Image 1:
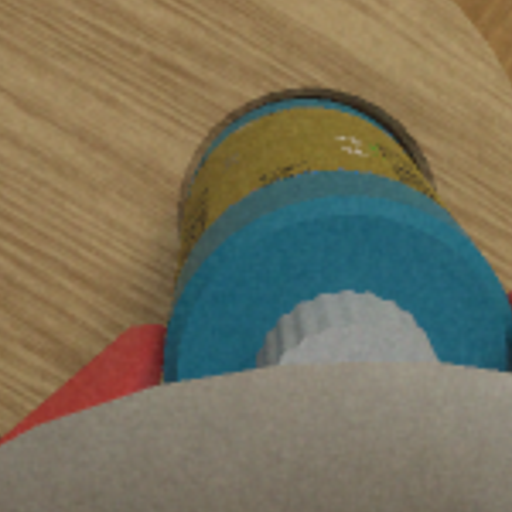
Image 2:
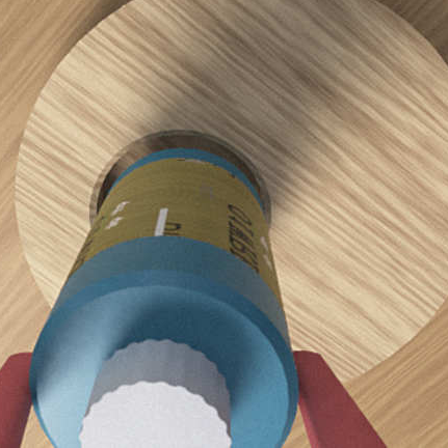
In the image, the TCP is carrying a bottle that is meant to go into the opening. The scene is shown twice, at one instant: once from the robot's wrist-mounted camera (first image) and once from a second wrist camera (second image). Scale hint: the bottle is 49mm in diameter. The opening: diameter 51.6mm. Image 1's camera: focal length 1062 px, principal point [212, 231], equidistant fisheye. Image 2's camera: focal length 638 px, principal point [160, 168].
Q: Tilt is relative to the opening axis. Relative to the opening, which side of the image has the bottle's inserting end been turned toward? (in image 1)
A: Left
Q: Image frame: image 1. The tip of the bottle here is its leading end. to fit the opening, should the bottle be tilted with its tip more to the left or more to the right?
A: right
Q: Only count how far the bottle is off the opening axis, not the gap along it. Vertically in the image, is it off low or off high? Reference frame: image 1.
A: High
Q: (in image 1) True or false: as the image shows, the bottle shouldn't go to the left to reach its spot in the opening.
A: True
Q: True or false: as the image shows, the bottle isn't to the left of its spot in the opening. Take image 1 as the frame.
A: False
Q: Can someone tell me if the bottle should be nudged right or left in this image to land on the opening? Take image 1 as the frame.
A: It should be nudged right.
